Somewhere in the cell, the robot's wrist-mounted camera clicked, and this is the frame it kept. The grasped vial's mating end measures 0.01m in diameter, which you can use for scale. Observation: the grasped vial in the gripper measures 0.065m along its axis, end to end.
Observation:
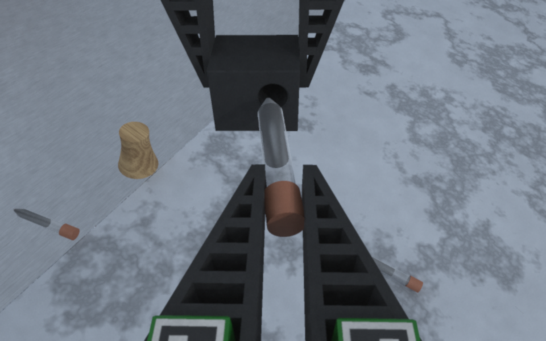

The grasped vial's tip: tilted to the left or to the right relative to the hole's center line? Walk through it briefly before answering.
Tip at (268, 100)
50 mm back along its center line: (281, 188)
If it were straight, that would be at (263, 188)
The difference has a component of 17.6 px to the right
At about 3.05 px/mm, that's 17.6 / 3.05 = 5.8 mm
Its rear end leans asin(5.8 / 50) = 7° that way, so its tip points to the left
Answer: left

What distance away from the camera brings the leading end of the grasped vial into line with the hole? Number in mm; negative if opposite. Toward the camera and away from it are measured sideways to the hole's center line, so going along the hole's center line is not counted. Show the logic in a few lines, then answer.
Tip at (268, 100), hole at (272, 97)
Gap along the axis ≈ 0.2 mm
Pushed straight in, it lands at (268, 100)
Its miss has a component of 2.6 px further from the camera
Scale that way ≈ 2.02 px/mm
Offset = 2.6 / 2.02 = 1.3 mm
Answer: -1.3

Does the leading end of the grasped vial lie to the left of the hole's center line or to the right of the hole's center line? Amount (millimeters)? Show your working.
Tip at (268, 100), hole at (272, 97)
Gap along the axis ≈ 0.2 mm
Pushed straight in, it lands at (268, 100)
Its miss has a component of 4.4 px to the left
Scale that way ≈ 2.41 px/mm
Offset = 4.4 / 2.41 = 1.8 mm
Answer: left, 1.8 mm
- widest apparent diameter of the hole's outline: 30 px
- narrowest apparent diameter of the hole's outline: 25 px
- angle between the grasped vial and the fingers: 8°
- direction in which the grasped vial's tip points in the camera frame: [-0.09, -0.70, 0.71]
